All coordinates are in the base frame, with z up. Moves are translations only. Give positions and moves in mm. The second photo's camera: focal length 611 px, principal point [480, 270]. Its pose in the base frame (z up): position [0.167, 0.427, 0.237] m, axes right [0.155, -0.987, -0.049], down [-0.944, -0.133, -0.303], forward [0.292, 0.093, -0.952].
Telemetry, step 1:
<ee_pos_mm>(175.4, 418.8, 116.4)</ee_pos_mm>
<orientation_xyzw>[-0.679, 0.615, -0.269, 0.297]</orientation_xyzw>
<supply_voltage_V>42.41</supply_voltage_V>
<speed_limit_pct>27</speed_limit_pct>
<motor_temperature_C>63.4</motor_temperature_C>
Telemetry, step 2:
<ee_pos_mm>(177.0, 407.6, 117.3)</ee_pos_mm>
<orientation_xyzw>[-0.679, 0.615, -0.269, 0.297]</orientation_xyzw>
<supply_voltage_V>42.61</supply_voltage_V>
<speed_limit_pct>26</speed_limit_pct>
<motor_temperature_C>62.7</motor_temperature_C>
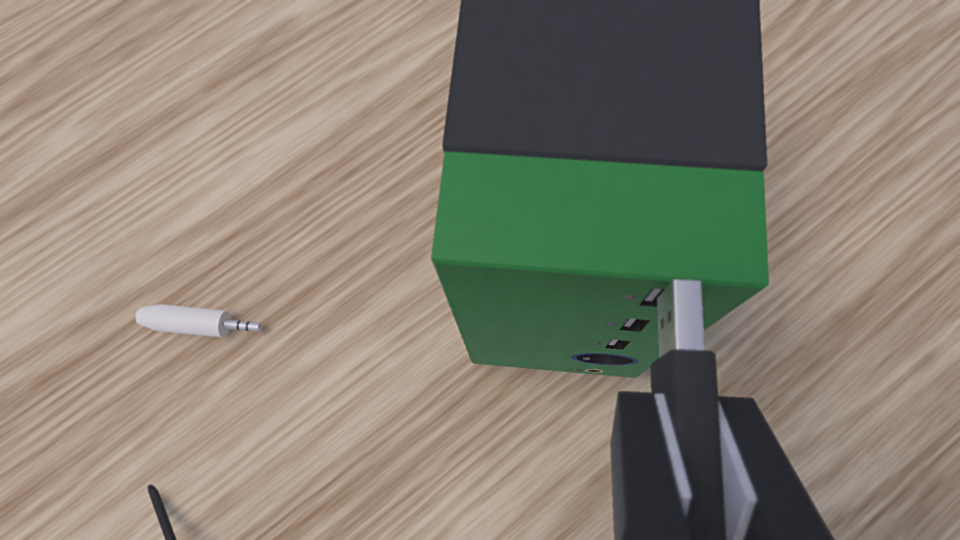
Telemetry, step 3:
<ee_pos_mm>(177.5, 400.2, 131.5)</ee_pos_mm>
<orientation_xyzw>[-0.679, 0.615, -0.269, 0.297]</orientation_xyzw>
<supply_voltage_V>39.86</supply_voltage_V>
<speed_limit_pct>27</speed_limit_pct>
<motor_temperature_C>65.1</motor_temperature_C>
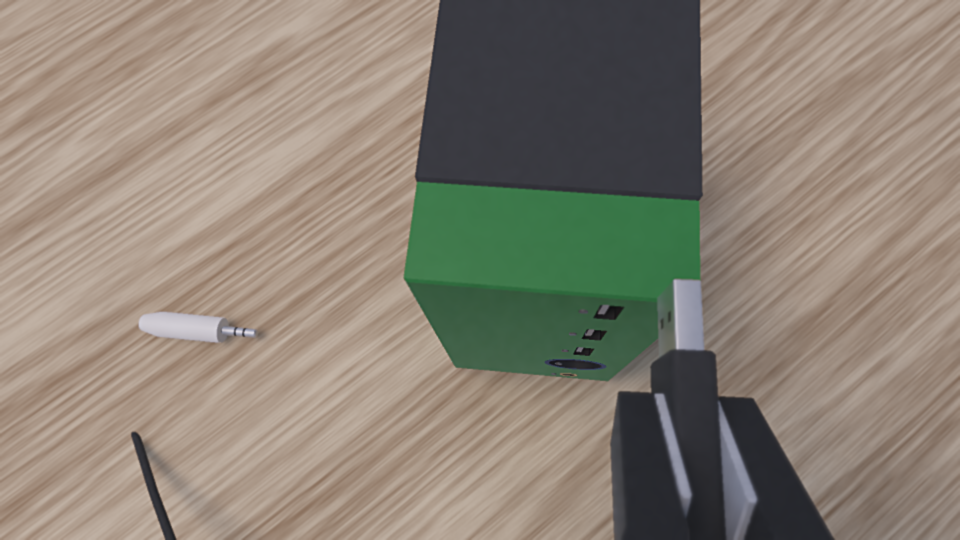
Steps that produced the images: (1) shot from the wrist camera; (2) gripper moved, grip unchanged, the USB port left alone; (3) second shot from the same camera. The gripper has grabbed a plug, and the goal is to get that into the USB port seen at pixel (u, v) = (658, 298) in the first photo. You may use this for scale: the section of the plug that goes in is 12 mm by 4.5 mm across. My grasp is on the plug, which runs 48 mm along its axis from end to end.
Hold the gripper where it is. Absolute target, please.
(177.5, 400.2, 131.5)
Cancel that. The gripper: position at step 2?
(177.0, 407.6, 117.3)
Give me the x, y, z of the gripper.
(177.5, 400.2, 131.5)
